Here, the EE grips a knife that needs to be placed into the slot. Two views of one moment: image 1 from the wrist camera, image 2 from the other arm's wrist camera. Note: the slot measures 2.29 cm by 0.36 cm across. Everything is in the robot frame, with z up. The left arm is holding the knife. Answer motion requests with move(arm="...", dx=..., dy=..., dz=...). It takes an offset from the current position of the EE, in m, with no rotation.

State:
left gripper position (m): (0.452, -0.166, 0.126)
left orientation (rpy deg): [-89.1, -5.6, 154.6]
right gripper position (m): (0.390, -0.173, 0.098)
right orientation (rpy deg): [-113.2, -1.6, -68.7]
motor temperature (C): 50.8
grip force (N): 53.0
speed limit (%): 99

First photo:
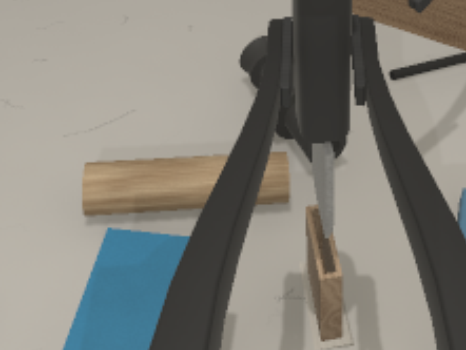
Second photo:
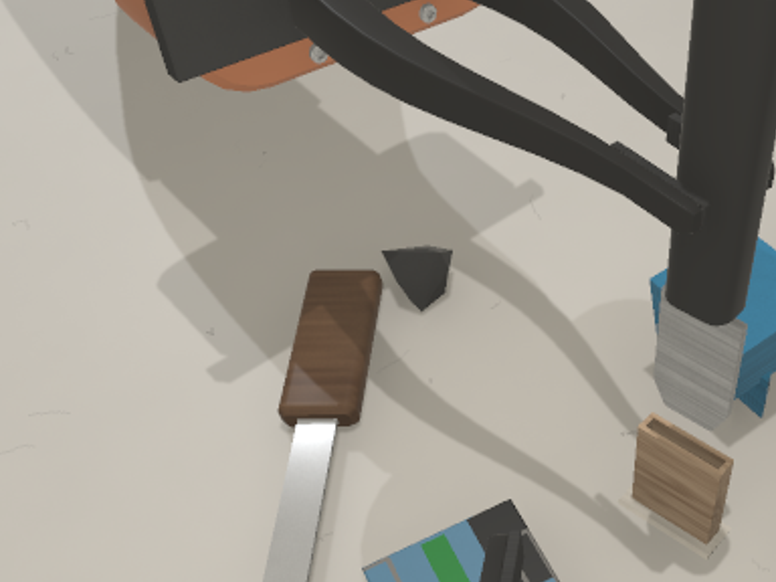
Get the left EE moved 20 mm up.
move(arm="left", dx=0.000, dy=0.000, dz=0.020)
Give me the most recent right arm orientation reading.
[-113.2, -1.6, -68.7]
